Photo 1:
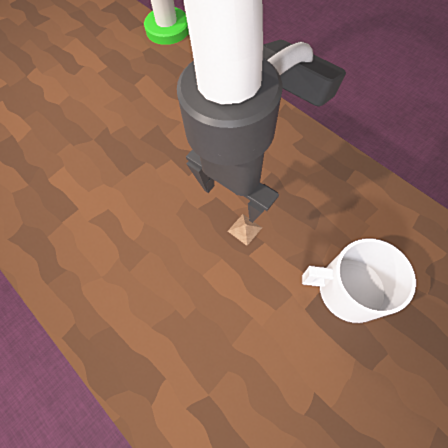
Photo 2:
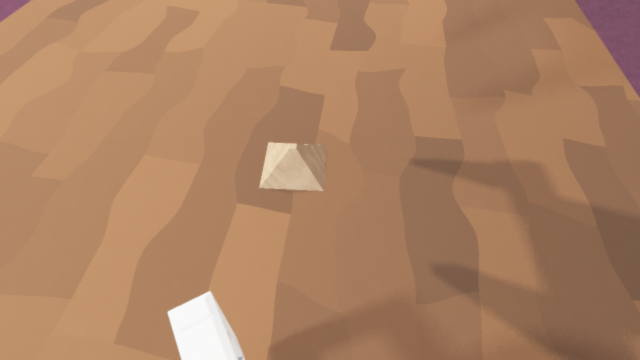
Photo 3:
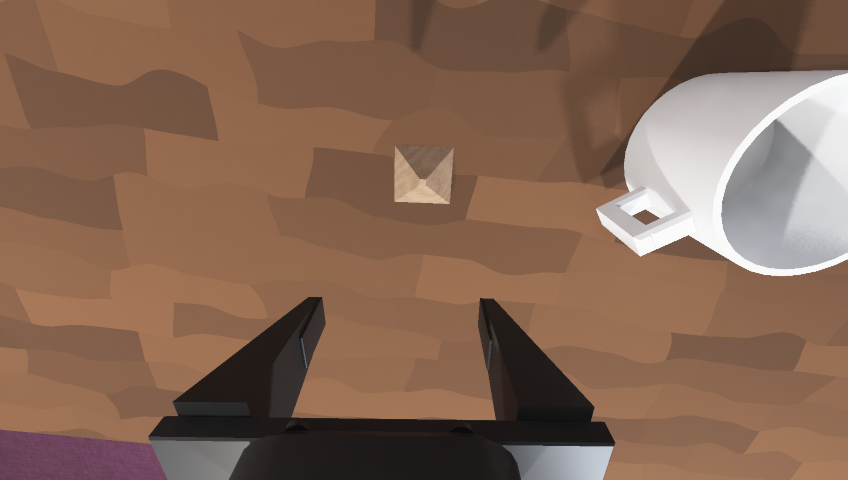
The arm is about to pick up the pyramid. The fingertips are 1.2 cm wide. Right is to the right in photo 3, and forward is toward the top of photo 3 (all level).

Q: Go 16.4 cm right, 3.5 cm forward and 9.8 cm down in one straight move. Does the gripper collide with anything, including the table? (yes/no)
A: yes
